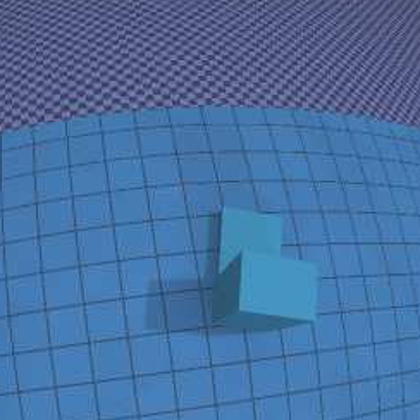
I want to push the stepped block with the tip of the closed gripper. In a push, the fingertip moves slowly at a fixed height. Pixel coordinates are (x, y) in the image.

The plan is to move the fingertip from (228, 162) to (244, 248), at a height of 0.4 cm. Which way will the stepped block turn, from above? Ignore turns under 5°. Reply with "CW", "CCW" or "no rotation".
no rotation
